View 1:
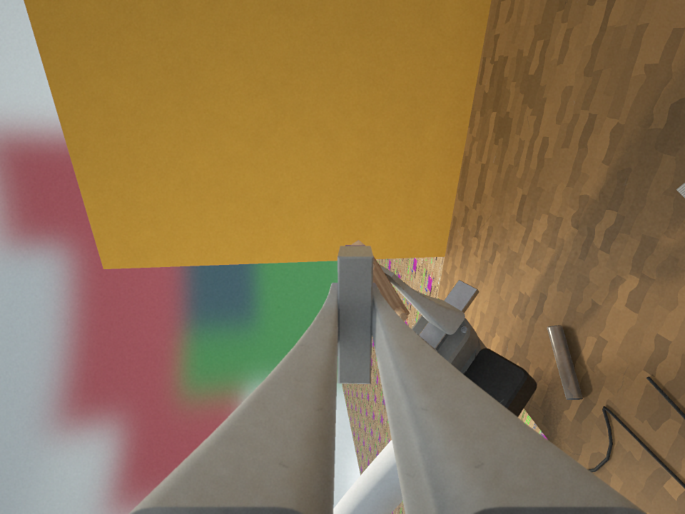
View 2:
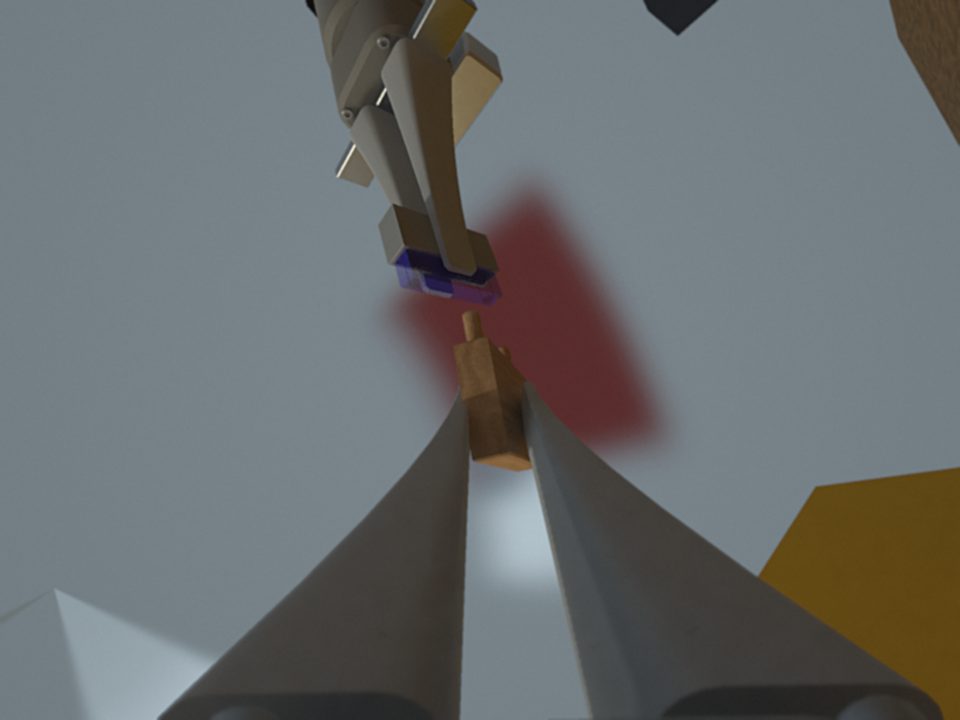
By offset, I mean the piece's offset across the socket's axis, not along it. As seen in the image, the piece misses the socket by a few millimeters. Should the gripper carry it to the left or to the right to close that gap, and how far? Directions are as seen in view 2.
To the left, 6 mm

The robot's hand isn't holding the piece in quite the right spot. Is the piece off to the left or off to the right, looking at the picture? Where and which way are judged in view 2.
It's off to the right.

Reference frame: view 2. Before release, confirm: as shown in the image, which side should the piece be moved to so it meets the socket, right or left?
Left

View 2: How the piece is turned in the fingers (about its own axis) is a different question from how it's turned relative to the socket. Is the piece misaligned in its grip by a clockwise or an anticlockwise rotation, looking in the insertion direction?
Anticlockwise

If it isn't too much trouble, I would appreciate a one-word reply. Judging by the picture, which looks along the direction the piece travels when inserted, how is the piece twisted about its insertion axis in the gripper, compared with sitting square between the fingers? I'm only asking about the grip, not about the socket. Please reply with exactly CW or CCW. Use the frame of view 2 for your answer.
CCW

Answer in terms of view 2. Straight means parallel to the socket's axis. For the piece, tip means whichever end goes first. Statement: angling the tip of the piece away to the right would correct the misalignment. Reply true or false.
false

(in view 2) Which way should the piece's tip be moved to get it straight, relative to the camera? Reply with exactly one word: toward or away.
away

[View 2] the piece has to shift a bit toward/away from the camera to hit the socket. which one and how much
away, 17 mm

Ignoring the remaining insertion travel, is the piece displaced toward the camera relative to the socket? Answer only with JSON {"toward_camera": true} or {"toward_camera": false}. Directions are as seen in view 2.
{"toward_camera": true}

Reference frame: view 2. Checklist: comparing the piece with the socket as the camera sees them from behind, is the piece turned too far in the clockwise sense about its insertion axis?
Yes
